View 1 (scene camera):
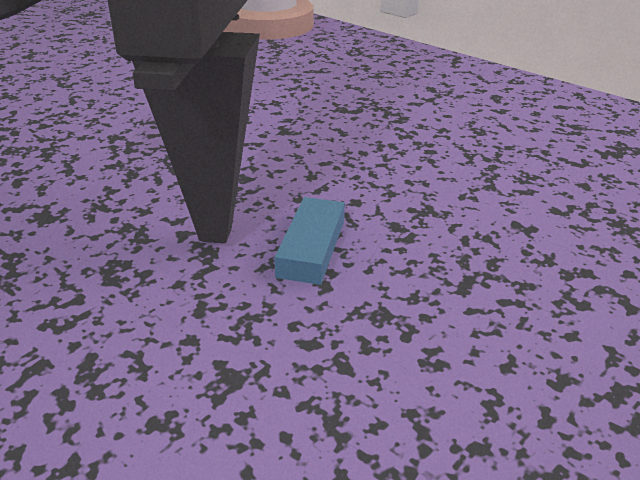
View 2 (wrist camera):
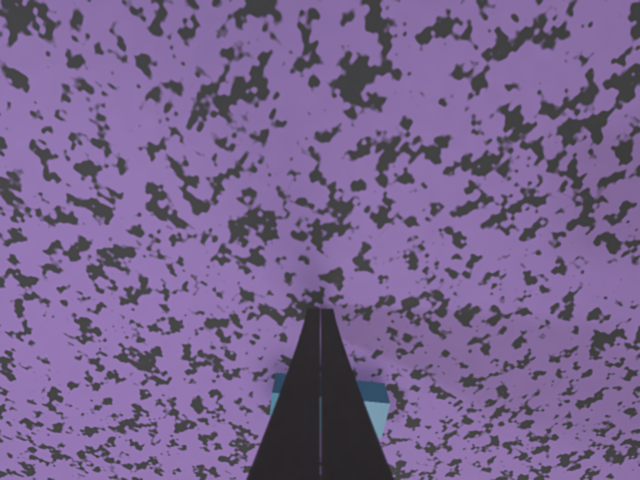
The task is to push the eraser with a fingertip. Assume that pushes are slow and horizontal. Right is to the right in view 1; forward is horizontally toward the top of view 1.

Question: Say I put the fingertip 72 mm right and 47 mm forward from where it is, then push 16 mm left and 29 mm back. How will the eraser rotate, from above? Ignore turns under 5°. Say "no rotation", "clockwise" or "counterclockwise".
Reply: no rotation
